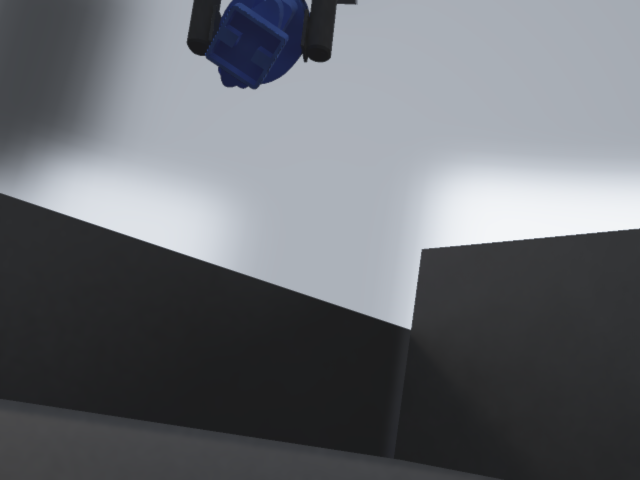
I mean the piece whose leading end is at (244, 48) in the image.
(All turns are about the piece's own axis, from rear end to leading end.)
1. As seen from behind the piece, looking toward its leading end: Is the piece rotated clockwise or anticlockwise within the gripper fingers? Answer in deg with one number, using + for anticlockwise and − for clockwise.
31
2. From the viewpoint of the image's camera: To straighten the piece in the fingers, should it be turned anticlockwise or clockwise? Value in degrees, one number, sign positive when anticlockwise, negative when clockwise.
31
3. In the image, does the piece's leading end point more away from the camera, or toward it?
Toward
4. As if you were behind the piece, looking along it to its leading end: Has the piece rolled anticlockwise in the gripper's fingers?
Yes
